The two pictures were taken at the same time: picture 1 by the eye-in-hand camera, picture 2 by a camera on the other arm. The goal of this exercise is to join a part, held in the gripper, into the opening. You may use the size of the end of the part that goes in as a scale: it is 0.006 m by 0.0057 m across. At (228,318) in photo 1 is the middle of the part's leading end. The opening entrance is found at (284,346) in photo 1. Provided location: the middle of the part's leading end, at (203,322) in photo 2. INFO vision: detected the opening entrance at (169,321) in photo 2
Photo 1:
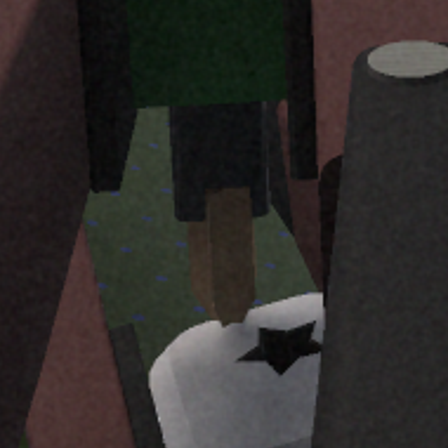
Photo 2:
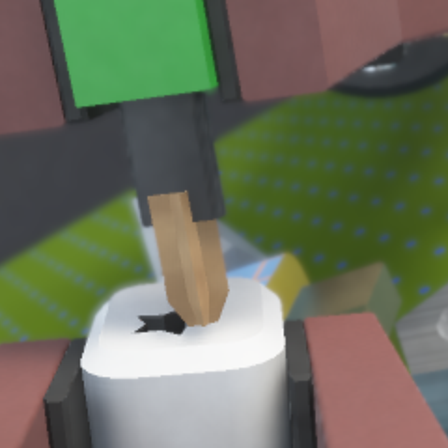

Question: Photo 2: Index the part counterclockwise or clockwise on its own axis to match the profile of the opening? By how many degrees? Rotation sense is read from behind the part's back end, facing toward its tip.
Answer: counterclockwise, 14°

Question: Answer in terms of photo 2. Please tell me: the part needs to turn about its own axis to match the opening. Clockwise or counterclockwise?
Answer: counterclockwise

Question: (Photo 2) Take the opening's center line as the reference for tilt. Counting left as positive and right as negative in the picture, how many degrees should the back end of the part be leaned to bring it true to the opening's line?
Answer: -5°
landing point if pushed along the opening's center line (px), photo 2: (205,335)
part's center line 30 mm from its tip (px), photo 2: (146,14)
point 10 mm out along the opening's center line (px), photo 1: (267,240)

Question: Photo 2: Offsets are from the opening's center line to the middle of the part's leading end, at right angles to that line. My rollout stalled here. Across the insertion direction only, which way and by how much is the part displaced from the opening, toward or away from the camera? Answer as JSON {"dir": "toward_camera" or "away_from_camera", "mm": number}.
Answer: {"dir": "toward_camera", "mm": 5.0}

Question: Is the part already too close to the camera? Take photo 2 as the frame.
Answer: Yes

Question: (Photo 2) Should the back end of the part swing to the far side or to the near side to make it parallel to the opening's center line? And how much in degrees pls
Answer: near side, 4°
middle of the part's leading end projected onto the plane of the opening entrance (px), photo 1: (231,331)
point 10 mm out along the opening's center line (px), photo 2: (159,227)

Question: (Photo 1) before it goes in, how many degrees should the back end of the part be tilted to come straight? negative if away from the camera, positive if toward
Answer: -3°

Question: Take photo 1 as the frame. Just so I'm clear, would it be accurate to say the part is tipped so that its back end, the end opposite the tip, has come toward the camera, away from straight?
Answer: Yes
